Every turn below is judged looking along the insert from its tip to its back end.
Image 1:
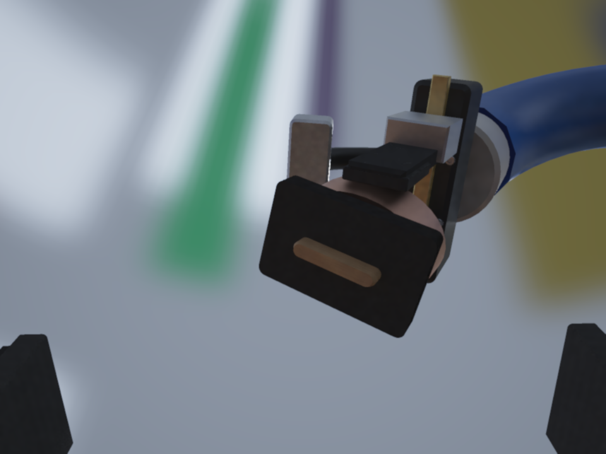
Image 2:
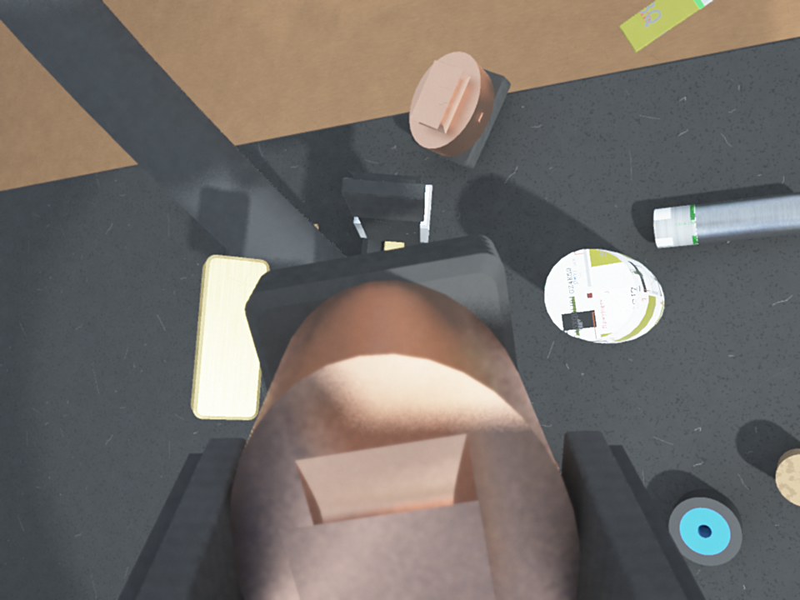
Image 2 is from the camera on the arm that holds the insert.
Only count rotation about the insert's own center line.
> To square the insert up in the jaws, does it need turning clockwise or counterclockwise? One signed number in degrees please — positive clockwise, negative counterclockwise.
-9.1
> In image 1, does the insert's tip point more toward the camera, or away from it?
toward
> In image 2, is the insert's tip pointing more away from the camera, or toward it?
away
